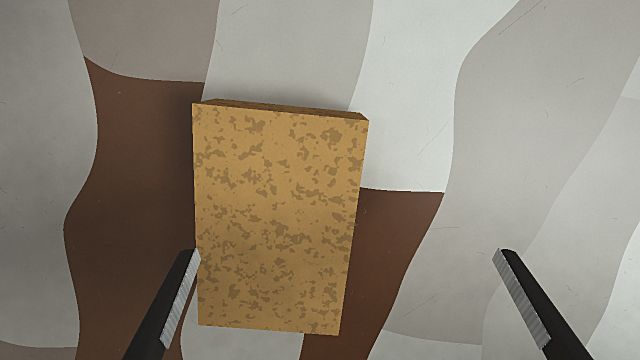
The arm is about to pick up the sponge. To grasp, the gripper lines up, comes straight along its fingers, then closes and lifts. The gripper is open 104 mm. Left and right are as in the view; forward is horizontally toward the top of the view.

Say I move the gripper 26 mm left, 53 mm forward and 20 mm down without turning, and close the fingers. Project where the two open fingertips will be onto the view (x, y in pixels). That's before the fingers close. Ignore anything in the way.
(129, 95) and (417, 96)

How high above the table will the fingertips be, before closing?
31 mm

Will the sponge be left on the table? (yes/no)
yes

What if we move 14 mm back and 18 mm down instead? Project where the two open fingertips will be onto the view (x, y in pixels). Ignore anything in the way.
(218, 260) and (466, 260)

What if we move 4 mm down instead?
(203, 247) and (488, 247)

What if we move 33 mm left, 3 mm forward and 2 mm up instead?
(98, 250) and (402, 250)

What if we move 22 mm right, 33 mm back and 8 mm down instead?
(270, 314) and (524, 314)
